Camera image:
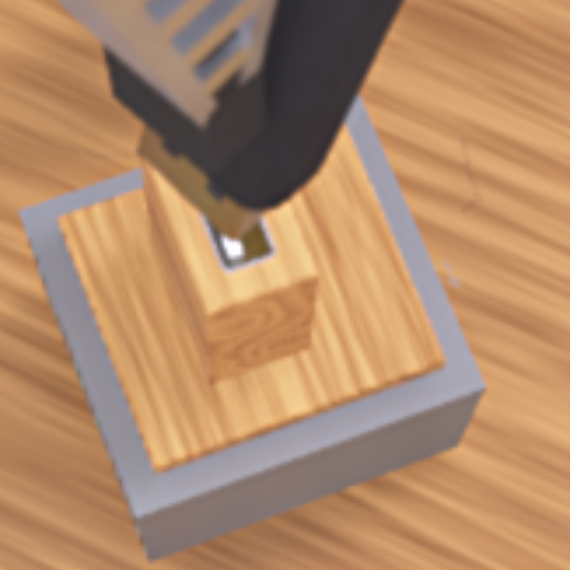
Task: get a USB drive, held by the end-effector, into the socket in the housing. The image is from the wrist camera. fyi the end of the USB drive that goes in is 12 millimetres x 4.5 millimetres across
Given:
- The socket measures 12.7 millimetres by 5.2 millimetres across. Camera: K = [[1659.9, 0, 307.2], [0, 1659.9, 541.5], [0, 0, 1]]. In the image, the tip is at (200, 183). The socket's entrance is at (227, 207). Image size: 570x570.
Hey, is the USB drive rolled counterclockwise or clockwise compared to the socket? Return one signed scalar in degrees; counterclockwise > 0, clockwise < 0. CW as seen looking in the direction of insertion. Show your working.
Across its tip, its midline runs from (152, 137) to (249, 230)
Matched to the socket, that would run from (176, 124) to (224, 244)
So it's rolled about 25° counterclockwise
=> 25

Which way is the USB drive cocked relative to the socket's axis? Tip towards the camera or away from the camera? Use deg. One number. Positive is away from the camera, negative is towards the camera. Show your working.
Tip at (200, 183)
10 mm back along its center line: (219, 130)
If it were straight, that would be at (197, 133)
The difference has a component of 3.6 px away from the camera
At about 11.15 px/mm, that's 3.6 / 11.15 = 0.3 mm
Its back end leans asin(0.3 / 10) = 2° that way, so its tip points towards the camera
=> -2

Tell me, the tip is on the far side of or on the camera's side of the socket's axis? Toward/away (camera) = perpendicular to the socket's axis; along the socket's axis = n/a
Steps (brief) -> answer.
Tip at (200, 183), socket at (227, 207)
Gap along the axis ≈ 19.6 mm
Pushed straight in, it lands at (205, 265)
Its miss has a component of 57.7 px towards the camera
Scale that way ≈ 9.32 px/mm
Offset = 57.7 / 9.32 = 6.2 mm
=> camera's side

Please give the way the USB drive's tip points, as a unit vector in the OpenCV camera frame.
[-0.21, 0.24, 0.95]

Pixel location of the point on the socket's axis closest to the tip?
(225, 118)

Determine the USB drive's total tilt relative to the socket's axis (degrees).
11

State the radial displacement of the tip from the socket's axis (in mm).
6.7
